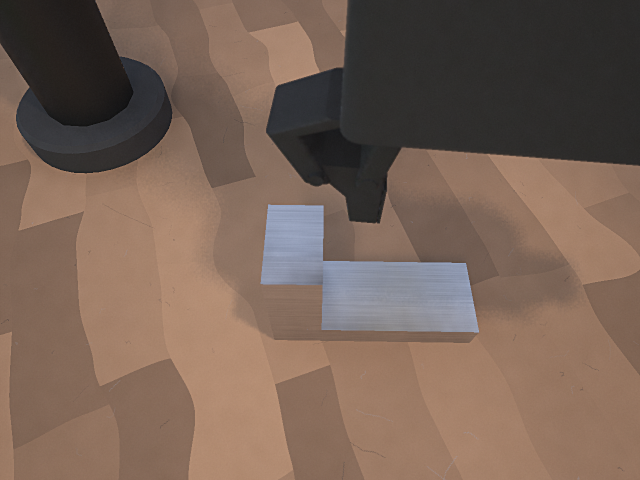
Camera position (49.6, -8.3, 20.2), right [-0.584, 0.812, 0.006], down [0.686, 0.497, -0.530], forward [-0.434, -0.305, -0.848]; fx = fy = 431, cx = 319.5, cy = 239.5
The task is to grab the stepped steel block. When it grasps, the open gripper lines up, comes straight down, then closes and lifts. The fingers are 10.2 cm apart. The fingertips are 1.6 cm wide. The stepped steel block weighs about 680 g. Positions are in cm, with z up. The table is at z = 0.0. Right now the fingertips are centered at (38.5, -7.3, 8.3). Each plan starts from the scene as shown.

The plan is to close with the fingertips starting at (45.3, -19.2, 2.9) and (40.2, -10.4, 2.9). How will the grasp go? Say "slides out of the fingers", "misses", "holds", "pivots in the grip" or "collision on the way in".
holds

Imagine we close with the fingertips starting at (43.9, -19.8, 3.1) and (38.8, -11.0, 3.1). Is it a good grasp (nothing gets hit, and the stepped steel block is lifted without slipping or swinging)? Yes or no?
Yes

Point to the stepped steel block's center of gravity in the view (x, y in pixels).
(341, 288)

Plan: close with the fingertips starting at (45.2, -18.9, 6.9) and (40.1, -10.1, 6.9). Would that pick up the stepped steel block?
No

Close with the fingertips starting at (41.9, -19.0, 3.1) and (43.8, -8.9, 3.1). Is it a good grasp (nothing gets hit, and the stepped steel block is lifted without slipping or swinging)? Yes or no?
Yes

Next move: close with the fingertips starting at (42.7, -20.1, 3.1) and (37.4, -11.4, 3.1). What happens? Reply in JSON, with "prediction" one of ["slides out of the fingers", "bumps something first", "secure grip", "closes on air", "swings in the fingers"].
{"prediction": "closes on air"}

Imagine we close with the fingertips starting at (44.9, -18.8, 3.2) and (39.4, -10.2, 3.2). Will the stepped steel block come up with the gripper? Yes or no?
Yes

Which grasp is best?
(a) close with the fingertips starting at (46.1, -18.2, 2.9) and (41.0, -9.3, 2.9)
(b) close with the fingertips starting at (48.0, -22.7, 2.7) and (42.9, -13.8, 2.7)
(a)

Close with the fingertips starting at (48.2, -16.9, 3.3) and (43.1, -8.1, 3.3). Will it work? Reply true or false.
false
